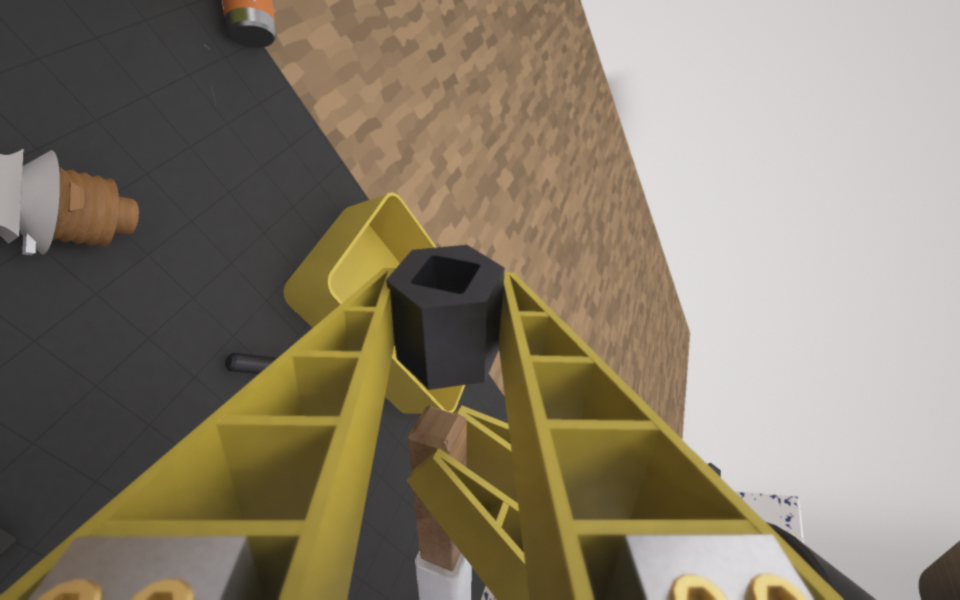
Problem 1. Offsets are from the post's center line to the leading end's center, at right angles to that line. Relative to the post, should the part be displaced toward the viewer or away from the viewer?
Toward the viewer

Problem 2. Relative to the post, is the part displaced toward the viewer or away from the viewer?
Away from the viewer

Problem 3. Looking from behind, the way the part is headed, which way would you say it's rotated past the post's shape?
Counterclockwise.

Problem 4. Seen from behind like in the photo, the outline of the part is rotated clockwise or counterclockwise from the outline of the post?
counterclockwise

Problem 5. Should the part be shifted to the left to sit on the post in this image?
Yes

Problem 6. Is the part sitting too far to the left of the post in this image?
No

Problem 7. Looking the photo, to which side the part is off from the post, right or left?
Right

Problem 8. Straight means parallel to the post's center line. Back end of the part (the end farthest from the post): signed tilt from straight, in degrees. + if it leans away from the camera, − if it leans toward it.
-2°

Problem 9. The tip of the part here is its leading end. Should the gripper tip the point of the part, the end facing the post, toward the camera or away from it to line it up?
Toward the camera

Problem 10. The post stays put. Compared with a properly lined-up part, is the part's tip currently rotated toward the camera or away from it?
The tip is rotated 2° away from the camera.
